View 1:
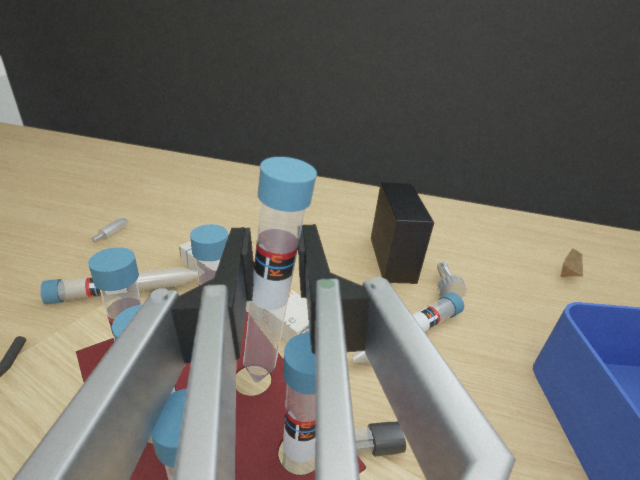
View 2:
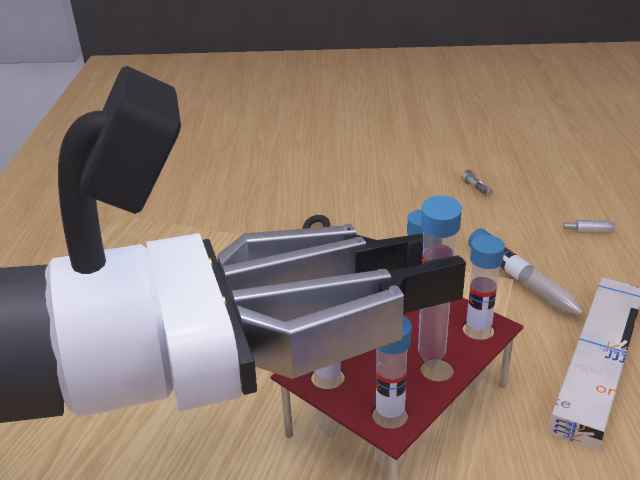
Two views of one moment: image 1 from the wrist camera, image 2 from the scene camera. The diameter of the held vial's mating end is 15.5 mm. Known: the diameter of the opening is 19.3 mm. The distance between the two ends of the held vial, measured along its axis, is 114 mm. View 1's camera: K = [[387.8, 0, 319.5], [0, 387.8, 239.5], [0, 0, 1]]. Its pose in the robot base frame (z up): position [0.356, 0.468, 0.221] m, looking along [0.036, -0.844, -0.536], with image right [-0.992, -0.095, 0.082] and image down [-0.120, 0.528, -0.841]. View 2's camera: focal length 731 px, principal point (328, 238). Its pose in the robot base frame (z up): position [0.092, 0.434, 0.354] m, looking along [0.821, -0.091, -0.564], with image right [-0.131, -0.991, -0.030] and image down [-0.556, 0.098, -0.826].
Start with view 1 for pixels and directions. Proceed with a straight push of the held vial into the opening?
Not yet. Swing the held vial's top 5° left and 3° away from the camera, pivoting on its tip. Shift the held vial 2.3 mm left and 5.8 mm away from the camera. Then guide it straight in.
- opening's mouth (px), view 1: (252, 378)
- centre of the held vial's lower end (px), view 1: (257, 379)
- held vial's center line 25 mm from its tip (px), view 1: (262, 346)
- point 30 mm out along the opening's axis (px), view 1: (251, 337)
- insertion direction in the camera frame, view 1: [-0.08, 0.84, 0.54]
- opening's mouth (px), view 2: (437, 368)
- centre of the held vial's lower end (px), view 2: (430, 365)
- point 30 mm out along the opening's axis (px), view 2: (440, 329)
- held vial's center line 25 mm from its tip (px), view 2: (432, 335)
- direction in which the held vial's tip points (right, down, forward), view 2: [0.05, 0.76, 0.65]
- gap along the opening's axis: 6.7 mm
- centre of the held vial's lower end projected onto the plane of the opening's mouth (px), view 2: (430, 374)
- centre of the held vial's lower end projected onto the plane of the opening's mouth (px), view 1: (257, 387)

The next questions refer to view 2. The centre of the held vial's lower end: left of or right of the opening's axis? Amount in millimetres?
3.7 mm left
